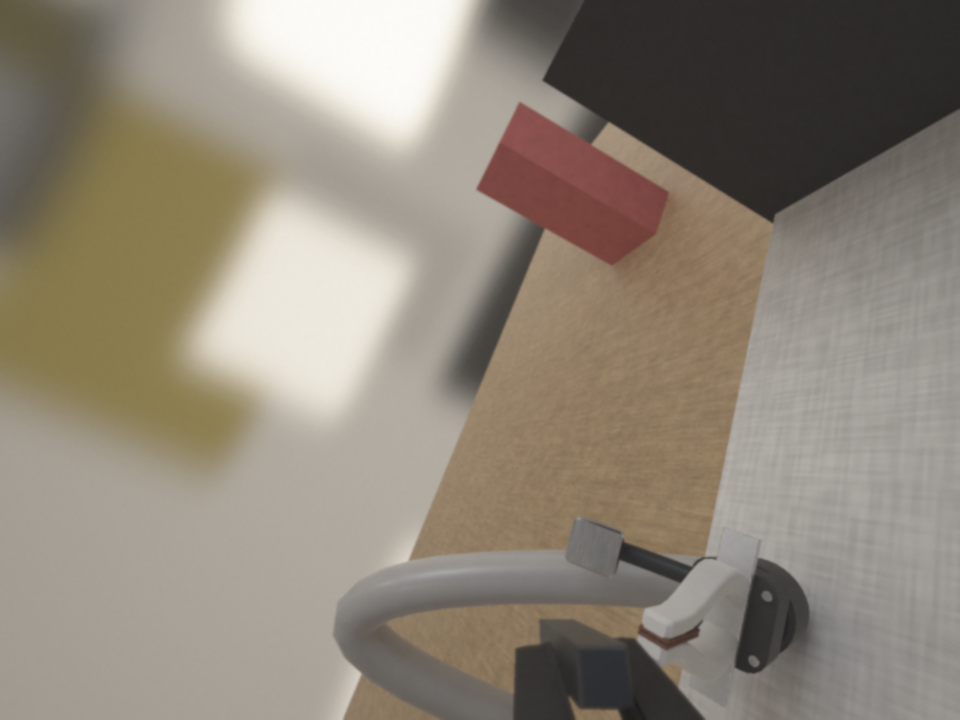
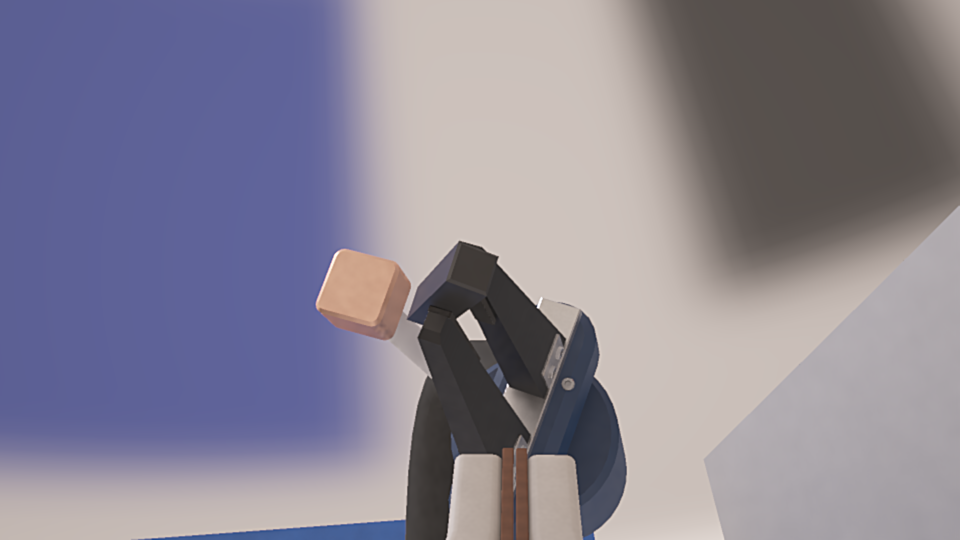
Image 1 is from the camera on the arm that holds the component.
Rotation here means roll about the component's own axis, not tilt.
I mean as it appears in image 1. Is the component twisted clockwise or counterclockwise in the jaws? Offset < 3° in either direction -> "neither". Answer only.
clockwise

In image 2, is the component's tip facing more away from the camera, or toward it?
toward
